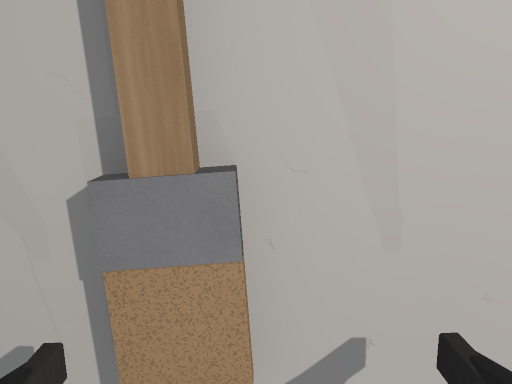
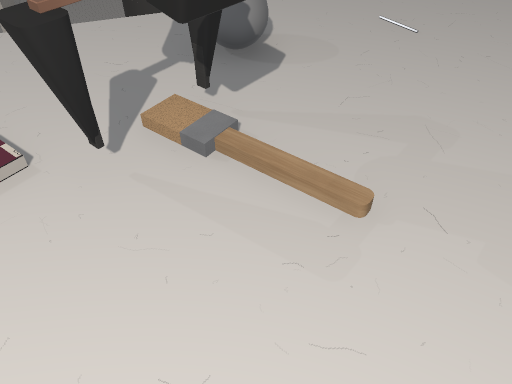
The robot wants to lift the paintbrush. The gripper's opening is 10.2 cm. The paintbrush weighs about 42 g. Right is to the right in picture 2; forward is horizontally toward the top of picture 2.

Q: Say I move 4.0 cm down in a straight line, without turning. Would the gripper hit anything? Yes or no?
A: Yes
